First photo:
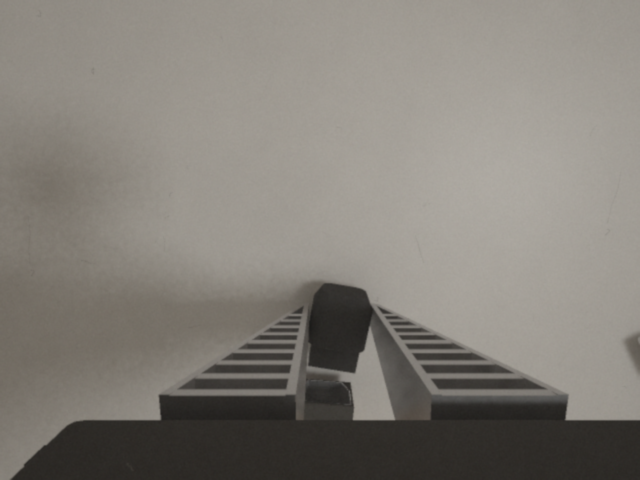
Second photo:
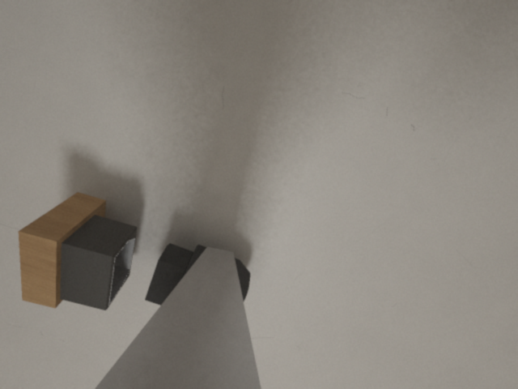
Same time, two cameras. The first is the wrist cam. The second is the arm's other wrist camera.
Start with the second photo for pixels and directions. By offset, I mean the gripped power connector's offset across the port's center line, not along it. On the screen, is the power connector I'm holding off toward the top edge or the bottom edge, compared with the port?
top

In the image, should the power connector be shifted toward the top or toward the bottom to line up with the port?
Toward the bottom

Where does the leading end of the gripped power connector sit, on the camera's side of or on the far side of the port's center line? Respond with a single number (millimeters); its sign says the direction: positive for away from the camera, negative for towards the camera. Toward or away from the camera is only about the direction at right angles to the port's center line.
6.1

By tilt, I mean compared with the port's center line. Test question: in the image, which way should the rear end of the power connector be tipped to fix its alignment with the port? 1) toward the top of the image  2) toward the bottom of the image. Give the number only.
1

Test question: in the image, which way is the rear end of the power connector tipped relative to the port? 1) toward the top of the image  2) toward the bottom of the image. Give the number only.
2

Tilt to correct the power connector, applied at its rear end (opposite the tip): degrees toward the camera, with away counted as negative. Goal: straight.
3°
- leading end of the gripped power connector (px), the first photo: (331, 361)
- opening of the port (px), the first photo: (325, 391)
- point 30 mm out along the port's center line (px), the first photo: (330, 328)
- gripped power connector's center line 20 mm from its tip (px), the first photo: (338, 321)
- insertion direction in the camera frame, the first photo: [-0.08, 0.98, 0.18]
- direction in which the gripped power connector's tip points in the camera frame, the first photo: [-0.17, 0.97, 0.19]
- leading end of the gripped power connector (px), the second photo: (158, 267)
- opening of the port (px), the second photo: (122, 267)
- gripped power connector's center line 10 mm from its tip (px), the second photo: (182, 276)
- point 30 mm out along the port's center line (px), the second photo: (202, 288)
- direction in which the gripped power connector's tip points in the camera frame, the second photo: [-0.92, -0.38, -0.13]
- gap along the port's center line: 11.1 mm
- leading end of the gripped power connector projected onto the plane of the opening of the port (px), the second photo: (130, 260)
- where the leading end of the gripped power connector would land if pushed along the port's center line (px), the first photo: (329, 383)
